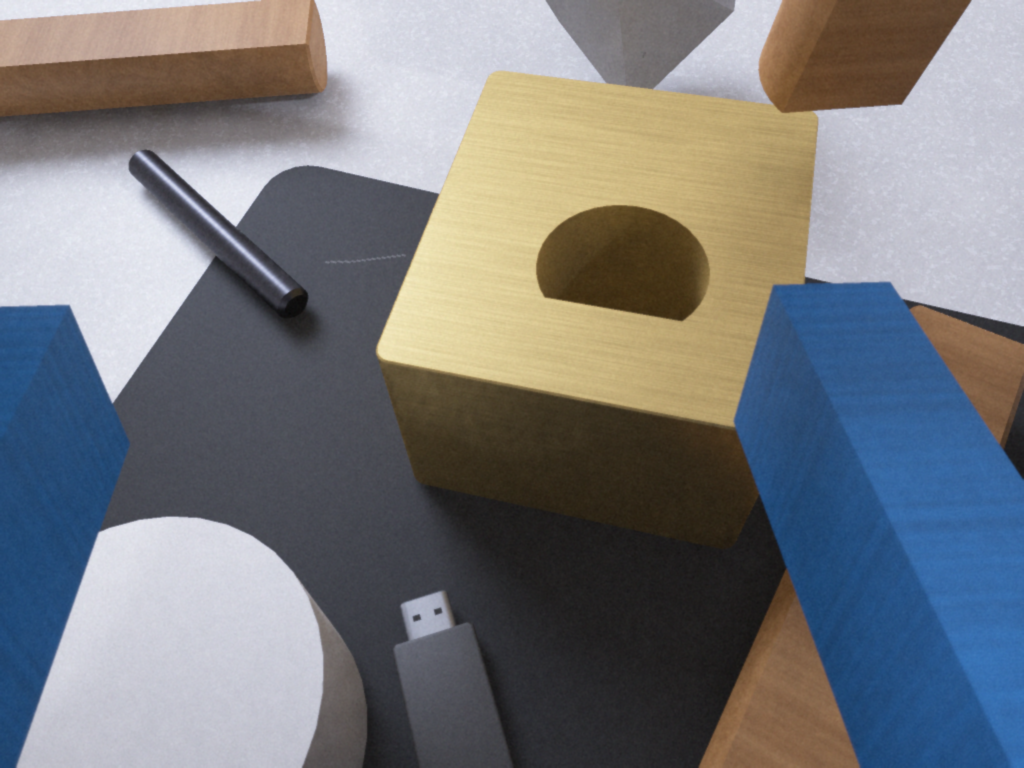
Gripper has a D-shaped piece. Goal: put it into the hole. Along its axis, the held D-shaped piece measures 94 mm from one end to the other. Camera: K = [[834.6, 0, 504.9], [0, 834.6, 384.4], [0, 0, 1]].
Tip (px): (830, 78)
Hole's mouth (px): (622, 267)
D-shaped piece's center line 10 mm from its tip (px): (855, 30)
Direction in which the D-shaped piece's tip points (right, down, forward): [-0.02, 0.37, 0.93]
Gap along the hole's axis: 11.5 mm
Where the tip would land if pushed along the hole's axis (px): (811, 135)
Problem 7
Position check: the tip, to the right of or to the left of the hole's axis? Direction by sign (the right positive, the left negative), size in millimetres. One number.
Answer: 24.5
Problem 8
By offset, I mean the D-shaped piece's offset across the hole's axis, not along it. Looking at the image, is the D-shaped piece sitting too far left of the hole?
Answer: No
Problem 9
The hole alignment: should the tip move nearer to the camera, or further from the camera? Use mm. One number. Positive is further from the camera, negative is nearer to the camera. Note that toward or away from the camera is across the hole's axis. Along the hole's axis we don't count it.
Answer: -37.2
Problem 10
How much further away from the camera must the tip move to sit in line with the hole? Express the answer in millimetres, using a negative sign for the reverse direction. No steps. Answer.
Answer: -37.2
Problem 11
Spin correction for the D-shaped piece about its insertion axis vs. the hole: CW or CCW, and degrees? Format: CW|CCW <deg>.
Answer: CW 20
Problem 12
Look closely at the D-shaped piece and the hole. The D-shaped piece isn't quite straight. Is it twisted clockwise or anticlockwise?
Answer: anticlockwise
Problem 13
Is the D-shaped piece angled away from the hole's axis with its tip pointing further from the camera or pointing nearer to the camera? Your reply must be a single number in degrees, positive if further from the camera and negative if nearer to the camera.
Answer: 9
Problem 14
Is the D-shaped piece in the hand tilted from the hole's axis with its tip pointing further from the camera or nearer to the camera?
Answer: Further
